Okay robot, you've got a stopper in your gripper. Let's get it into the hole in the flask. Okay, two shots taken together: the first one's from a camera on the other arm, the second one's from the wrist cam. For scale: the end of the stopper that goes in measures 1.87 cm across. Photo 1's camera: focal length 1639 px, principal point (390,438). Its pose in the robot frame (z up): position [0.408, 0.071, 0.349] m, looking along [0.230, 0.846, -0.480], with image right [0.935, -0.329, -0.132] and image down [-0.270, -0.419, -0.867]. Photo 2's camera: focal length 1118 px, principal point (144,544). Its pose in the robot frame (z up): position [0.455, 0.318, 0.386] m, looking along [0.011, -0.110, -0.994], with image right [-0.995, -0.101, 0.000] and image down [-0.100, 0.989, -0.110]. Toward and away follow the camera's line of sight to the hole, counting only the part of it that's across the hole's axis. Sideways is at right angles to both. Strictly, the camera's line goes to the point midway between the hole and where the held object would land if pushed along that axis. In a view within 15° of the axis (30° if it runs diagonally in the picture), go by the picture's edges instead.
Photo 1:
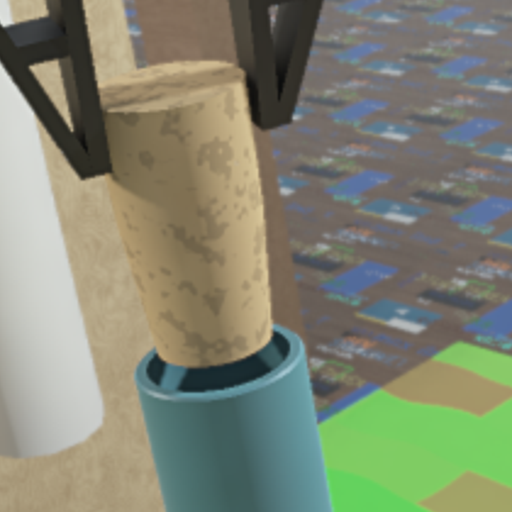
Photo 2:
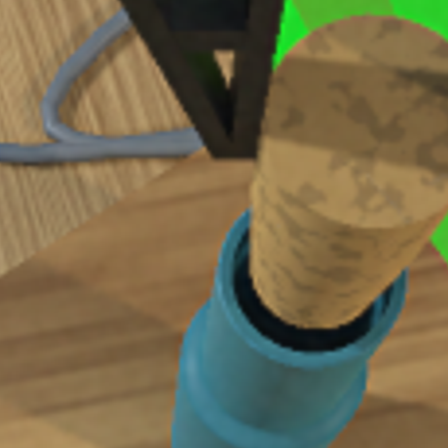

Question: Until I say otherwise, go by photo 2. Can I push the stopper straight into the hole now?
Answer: Yes. It's lined up and straight, so guide it straight in.
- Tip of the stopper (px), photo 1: (214,340)
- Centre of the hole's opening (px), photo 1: (218,357)
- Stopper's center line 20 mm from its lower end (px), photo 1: (187,199)
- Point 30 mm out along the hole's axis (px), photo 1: (174,144)
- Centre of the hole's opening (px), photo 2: (312,274)
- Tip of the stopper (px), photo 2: (316,265)
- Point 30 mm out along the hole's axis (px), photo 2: (360,162)
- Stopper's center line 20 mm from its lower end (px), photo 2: (345,193)
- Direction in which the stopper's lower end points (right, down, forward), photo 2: [0.01, 0.12, 0.99]
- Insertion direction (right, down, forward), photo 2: [0.00, 0.11, 0.99]
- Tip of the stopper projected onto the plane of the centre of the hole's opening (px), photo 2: (313,273)
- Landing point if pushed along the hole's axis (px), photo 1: (218,358)
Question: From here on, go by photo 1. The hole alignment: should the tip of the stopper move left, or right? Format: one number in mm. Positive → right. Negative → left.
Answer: 0.0
